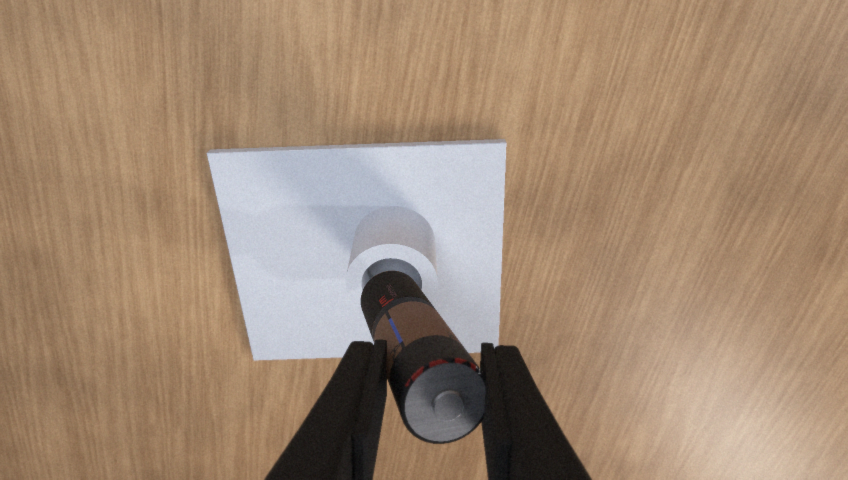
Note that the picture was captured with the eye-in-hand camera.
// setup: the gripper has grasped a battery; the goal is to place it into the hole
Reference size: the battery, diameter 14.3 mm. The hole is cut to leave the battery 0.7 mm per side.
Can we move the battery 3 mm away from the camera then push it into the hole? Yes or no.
No. Swing the battery's tail end 11° left and 16° away from the camera, pivoting on its tip. Then make that move, and slide it straight in.
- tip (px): (390, 299)
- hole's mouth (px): (391, 284)
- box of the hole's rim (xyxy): [361, 258, 422, 309]
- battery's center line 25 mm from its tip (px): (412, 339)
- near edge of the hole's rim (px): (393, 258)
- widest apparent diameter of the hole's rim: 61 px
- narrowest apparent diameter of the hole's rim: 51 px
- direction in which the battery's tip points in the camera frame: [-0.23, -0.21, 0.95]
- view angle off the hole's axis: 33°
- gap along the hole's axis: 11 mm
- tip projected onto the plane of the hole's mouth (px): (392, 274)
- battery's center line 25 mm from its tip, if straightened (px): (385, 370)
